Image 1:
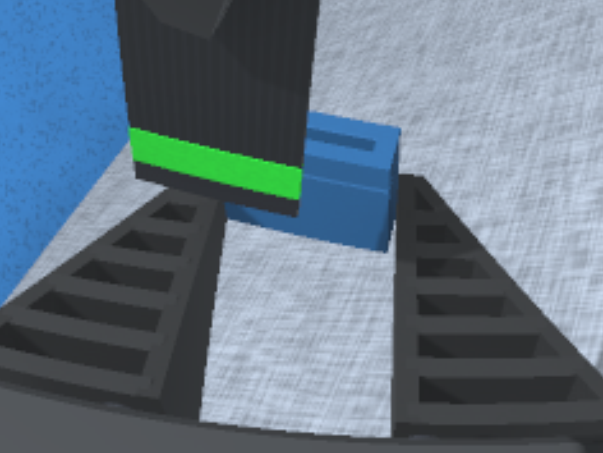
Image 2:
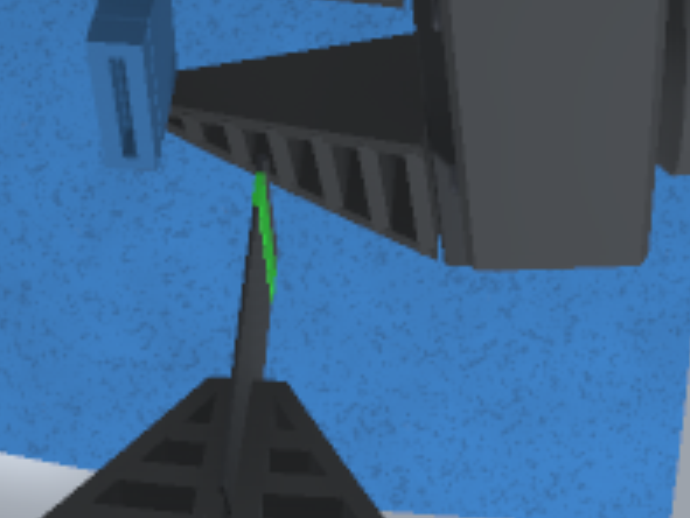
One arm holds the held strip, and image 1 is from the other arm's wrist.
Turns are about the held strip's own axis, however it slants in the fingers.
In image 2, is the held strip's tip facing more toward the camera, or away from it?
away
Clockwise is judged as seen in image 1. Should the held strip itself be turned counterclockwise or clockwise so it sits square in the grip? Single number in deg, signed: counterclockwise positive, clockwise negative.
-4
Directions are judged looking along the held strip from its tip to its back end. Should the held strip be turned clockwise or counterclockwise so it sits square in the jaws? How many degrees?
counterclockwise, 4 degrees
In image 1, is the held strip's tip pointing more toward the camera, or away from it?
away
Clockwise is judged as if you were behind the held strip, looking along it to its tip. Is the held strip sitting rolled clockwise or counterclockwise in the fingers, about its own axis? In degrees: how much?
counterclockwise, 4 degrees
